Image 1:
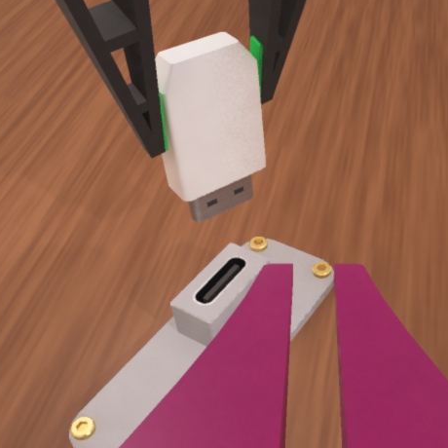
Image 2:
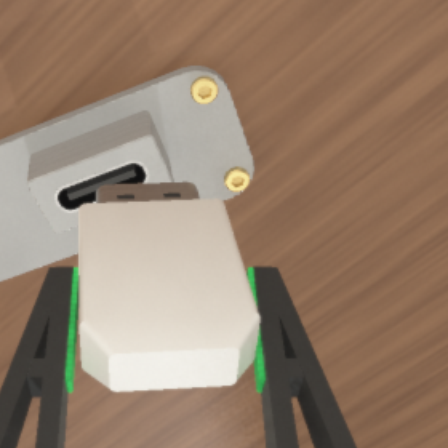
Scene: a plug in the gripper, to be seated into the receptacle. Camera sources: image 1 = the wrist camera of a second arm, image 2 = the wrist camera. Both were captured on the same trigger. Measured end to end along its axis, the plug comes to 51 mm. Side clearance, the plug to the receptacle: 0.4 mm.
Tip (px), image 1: (222, 205)
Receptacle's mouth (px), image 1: (221, 279)
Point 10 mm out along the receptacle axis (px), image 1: (216, 256)
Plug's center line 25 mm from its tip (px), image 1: (212, 136)
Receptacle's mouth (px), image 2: (101, 186)
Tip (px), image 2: (146, 194)
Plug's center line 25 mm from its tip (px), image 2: (157, 266)
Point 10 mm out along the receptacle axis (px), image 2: (102, 209)
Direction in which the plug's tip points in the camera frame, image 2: [-0.08, -0.57, 0.82]
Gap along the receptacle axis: 19.1 mm
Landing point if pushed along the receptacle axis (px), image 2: (140, 150)
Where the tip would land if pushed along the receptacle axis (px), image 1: (230, 251)
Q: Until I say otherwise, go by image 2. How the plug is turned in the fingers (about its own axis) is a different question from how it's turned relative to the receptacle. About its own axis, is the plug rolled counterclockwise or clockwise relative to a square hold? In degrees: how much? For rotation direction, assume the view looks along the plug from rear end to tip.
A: 0.3° clockwise
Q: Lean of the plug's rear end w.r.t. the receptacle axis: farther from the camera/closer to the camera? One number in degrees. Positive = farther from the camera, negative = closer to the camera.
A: -0.1
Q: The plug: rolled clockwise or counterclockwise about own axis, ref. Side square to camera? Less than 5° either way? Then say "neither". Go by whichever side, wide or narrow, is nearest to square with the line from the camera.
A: Clockwise
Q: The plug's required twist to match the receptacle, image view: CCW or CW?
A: CCW
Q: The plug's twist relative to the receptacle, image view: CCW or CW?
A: CW
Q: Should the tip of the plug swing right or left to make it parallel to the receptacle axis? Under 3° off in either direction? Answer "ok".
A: ok
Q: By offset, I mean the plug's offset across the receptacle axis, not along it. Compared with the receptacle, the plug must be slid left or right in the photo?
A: Left
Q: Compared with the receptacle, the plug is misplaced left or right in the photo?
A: Right
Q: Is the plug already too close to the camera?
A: Yes
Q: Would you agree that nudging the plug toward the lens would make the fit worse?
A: Yes
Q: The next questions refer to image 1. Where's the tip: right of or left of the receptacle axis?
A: Right
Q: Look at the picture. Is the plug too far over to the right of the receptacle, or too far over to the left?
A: right
